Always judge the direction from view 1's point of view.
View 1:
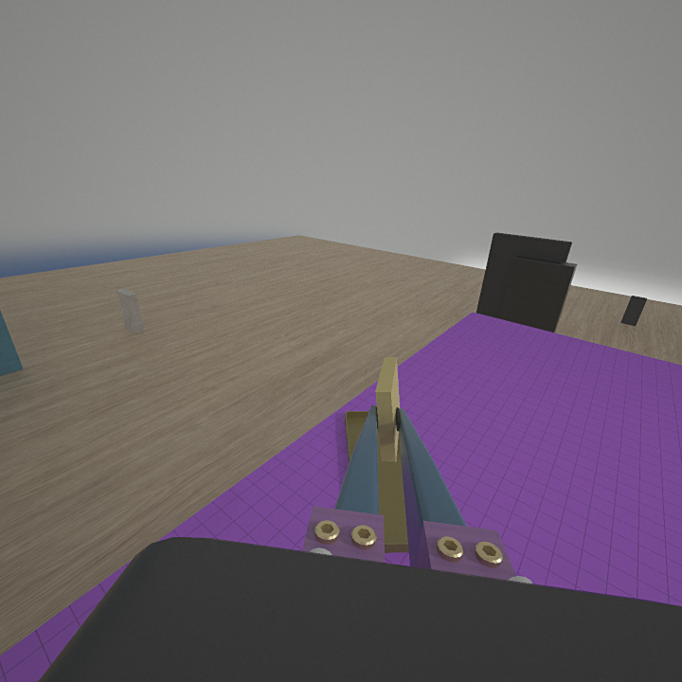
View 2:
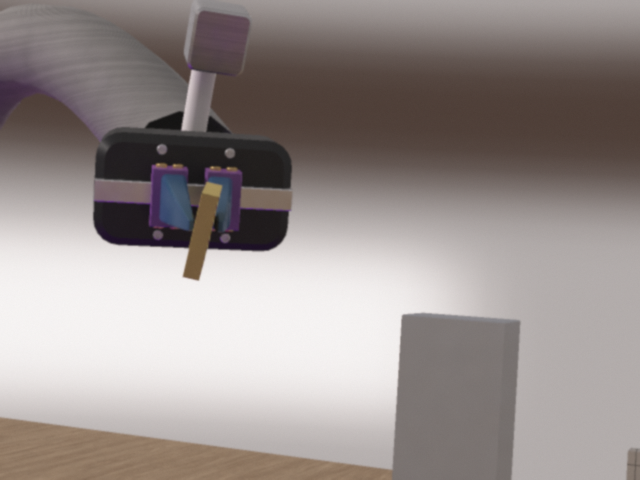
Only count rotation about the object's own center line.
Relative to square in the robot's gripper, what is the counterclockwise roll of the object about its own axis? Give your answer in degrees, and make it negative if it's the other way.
+10
